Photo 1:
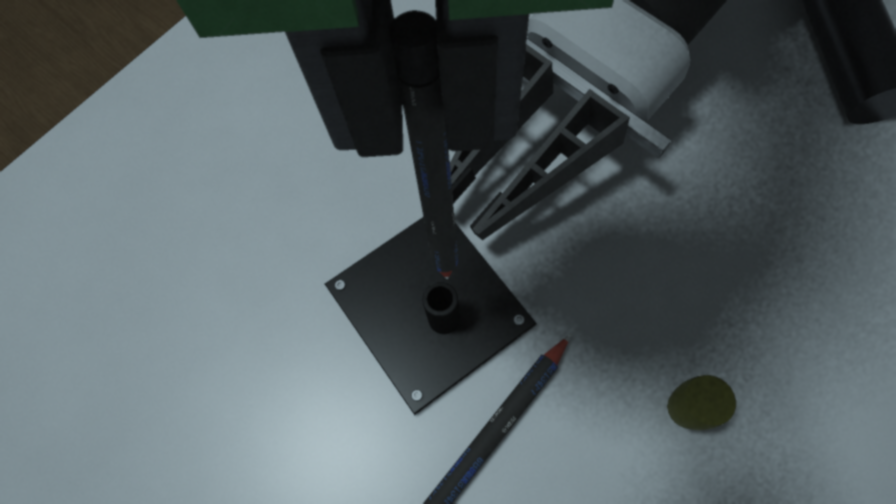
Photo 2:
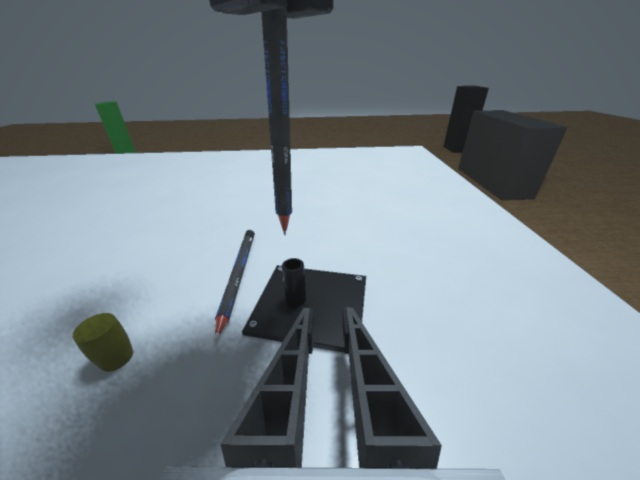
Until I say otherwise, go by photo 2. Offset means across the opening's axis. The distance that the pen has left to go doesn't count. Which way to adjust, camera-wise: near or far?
Far.
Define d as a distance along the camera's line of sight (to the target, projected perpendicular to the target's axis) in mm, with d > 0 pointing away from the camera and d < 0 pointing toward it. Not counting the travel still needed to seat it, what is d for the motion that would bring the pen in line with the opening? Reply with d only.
2.8
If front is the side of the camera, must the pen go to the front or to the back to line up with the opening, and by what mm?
To the back, 2.8 mm.
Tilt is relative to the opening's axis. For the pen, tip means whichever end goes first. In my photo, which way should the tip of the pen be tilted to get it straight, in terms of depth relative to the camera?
Toward the camera
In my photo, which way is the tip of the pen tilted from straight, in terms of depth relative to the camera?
Away from the camera
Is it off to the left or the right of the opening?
left
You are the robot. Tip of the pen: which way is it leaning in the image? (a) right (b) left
b
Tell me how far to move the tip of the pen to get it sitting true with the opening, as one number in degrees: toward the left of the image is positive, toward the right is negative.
-2°
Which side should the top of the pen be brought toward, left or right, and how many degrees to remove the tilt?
Left, 2°
